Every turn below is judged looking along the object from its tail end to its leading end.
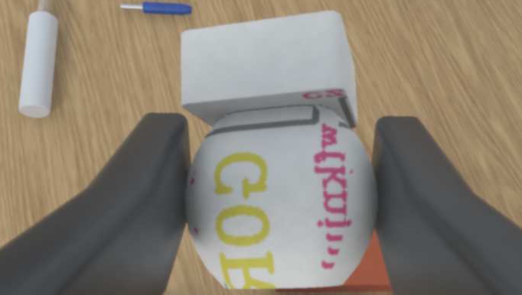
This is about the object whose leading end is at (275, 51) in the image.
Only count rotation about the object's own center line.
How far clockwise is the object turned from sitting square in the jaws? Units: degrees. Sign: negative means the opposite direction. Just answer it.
-13

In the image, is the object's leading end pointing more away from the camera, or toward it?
Away
